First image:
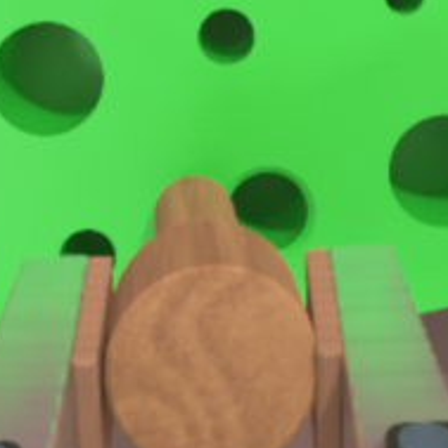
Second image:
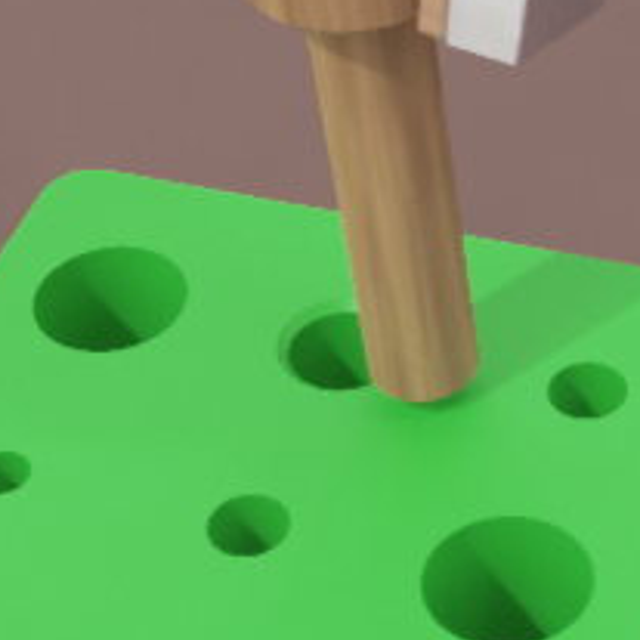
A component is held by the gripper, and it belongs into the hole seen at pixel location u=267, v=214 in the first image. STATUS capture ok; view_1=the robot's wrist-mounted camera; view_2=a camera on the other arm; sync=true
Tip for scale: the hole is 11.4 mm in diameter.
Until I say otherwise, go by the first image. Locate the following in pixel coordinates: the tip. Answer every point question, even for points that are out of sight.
[193, 214]

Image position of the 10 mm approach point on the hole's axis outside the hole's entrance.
[269, 231]

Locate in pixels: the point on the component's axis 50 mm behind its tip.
[208, 329]

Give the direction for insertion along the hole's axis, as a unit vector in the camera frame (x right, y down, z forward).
[-0.06, 0.00, 1.00]

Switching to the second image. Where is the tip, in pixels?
[424, 363]

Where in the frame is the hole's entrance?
[343, 343]

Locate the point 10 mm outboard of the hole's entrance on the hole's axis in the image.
[332, 267]

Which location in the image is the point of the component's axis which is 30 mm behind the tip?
[383, 109]

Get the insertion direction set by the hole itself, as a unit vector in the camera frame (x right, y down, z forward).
[0.04, 0.64, 0.77]

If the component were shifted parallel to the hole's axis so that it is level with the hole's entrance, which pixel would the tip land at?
[426, 380]

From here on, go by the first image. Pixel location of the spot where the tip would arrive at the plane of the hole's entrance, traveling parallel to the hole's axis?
[194, 210]

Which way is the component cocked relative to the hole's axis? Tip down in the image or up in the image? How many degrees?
down, 0.1°

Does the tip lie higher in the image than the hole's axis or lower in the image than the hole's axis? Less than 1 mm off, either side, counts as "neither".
neither

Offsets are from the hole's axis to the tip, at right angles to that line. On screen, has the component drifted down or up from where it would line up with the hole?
Up

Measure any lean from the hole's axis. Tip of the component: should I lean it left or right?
Right.

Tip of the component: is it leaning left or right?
Left.

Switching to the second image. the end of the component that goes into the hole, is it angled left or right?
right
